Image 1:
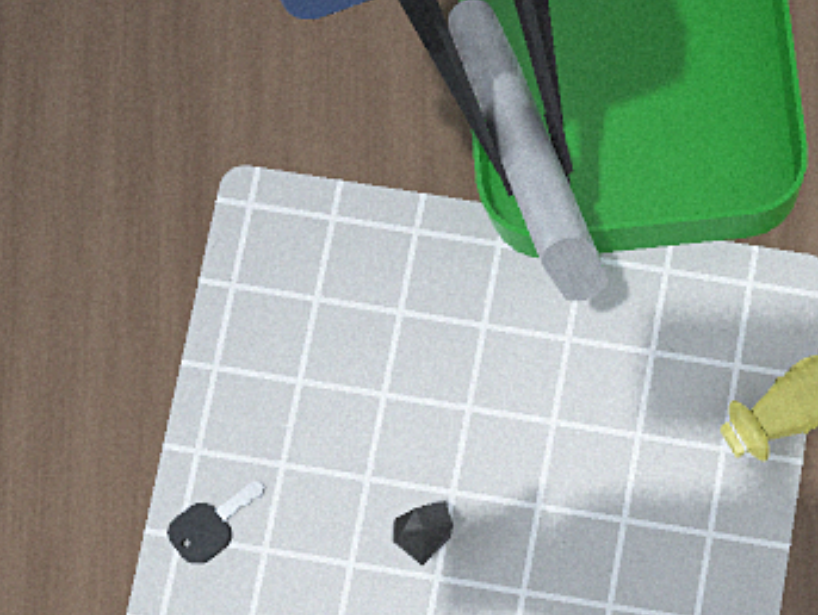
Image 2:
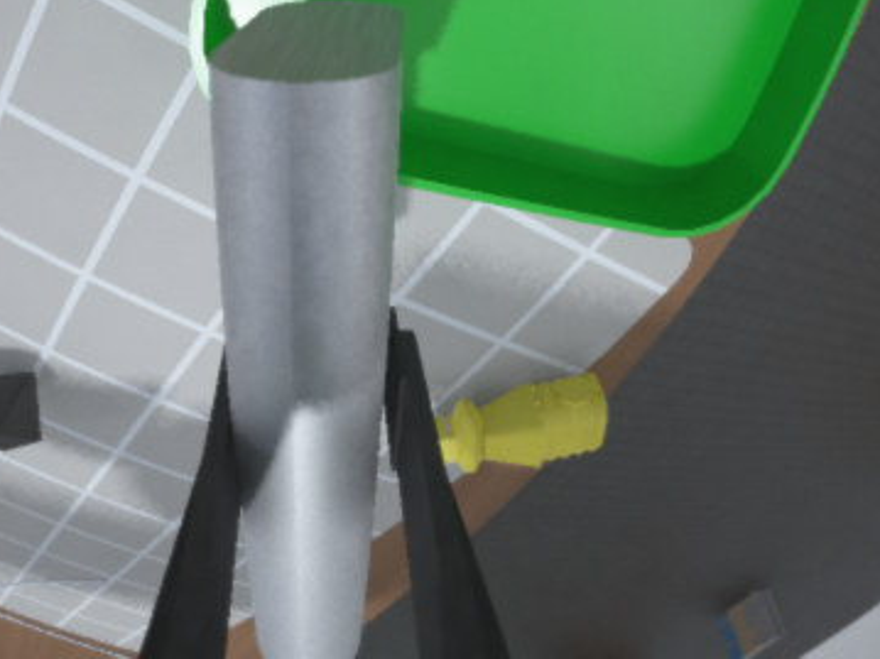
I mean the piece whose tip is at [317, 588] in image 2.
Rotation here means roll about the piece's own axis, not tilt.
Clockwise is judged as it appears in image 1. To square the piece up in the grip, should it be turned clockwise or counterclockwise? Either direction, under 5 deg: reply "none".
clockwise
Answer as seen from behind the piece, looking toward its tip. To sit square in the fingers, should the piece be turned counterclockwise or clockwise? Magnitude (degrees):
counterclockwise, 8 deg
